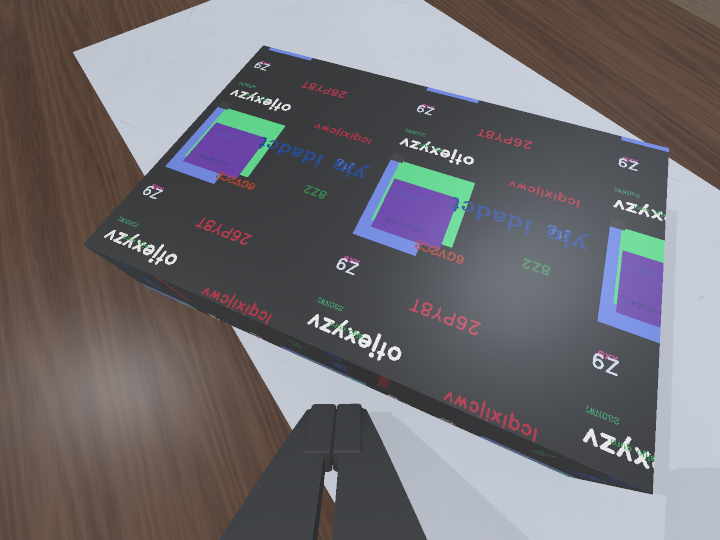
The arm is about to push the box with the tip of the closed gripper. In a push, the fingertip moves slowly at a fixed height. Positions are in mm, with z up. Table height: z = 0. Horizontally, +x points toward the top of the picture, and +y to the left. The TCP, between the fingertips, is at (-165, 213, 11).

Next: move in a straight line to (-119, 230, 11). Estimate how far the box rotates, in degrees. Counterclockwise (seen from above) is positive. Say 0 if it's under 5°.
-18

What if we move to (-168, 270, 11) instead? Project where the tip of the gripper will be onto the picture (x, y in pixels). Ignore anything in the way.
(161, 423)
